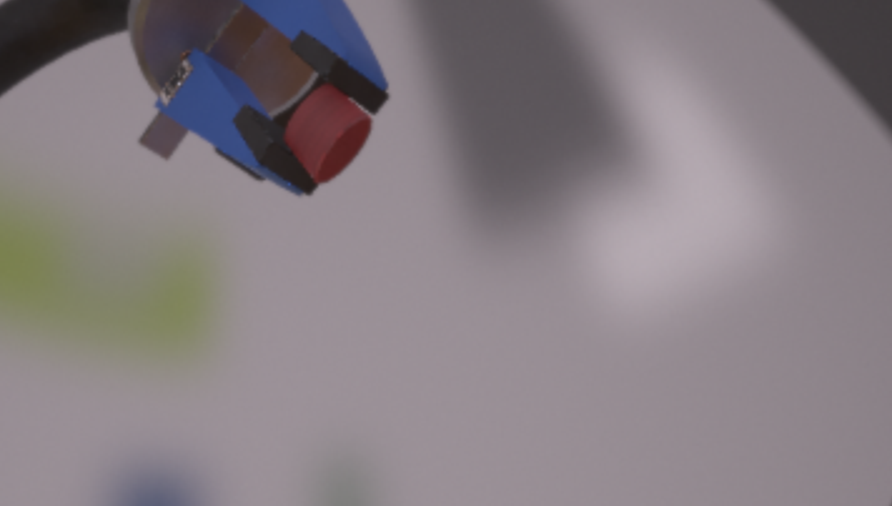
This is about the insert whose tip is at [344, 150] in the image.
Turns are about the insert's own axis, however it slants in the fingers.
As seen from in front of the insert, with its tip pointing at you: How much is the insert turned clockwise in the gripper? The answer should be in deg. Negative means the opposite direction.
0

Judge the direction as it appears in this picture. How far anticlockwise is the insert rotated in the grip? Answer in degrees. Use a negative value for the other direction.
0
